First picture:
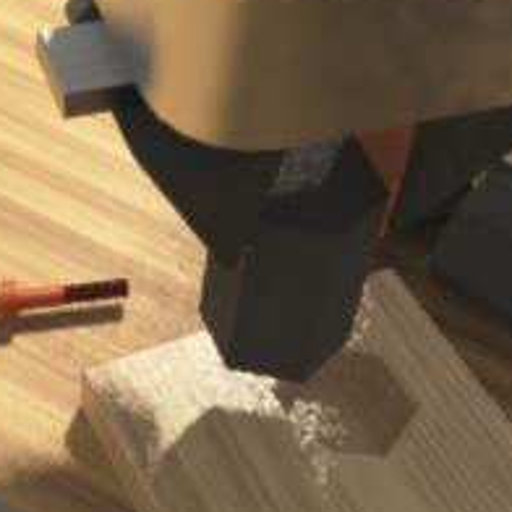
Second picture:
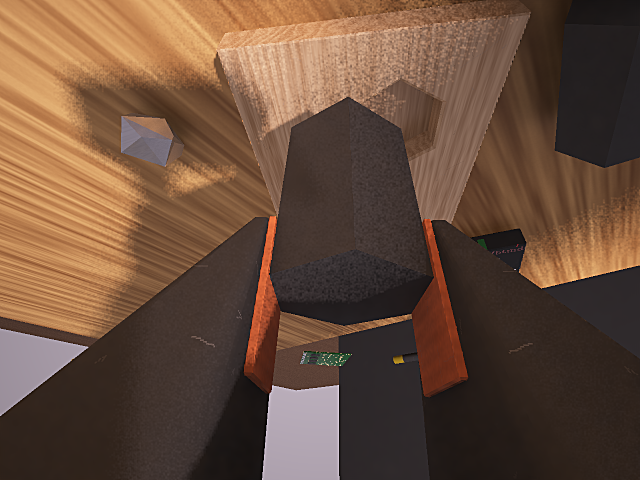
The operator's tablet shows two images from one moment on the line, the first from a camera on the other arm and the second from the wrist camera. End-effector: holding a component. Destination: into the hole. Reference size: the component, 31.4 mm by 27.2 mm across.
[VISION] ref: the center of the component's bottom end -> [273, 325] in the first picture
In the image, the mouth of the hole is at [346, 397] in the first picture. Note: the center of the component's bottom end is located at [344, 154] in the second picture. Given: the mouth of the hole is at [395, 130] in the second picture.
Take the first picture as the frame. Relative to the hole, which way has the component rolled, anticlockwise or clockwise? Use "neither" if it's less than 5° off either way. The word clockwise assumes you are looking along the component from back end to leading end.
Clockwise

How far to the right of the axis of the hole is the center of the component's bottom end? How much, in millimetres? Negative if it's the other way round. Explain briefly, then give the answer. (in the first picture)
Leading end at [273, 325], hole at [346, 397]
Gap along the axis ≈ 22.3 mm
Pushed straight in, it lands at [259, 390]
Its miss has a component of 86.3 px to the left
Scale that way ≈ 4.64 px/mm
Offset = 86.3 / 4.64 = 18.6 mm
=> -18.6
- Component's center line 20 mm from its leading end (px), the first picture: [287, 258]
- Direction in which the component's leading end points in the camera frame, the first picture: [-0.08, 0.65, 0.75]
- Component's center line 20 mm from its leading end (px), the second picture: [345, 209]
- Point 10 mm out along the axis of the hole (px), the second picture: [399, 149]
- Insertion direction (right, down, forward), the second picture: [0.02, -0.82, 0.58]
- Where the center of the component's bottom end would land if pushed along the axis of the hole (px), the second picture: [343, 109]

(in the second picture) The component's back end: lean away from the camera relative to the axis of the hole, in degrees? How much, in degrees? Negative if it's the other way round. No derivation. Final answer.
0
